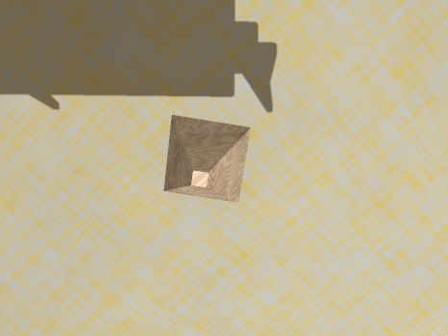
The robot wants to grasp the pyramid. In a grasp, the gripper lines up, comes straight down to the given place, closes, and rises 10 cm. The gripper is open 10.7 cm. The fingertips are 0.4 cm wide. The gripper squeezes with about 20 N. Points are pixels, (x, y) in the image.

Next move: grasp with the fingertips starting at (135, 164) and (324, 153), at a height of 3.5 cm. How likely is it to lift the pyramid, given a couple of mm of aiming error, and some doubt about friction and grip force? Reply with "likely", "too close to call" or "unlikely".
too close to call
